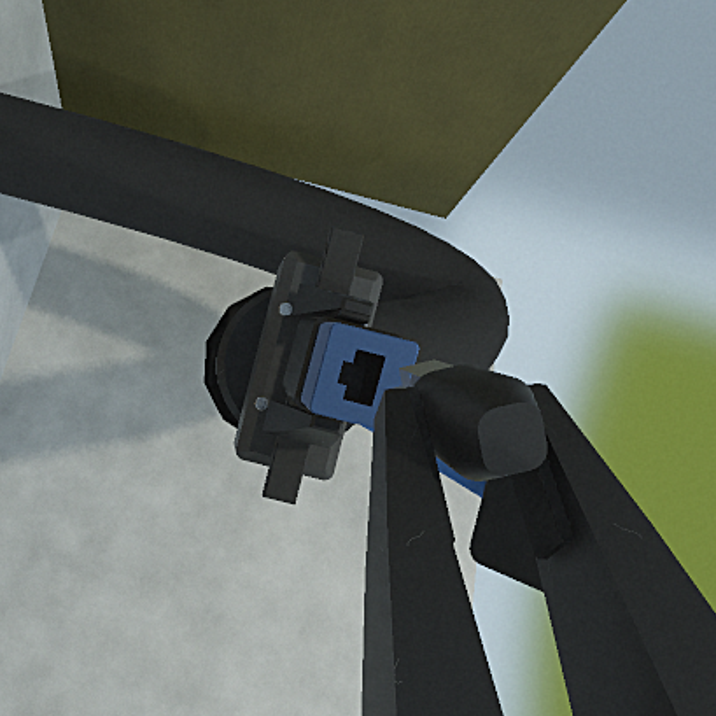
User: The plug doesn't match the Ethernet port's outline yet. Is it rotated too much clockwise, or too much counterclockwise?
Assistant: It's rotated too much counterclockwise.

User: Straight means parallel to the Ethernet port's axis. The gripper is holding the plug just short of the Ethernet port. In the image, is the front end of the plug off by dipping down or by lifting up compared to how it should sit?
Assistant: up

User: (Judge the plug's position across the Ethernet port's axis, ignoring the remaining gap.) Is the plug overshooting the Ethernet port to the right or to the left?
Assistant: right

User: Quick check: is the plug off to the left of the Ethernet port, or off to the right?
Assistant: It's off to the right.

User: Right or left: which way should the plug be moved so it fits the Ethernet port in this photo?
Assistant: left
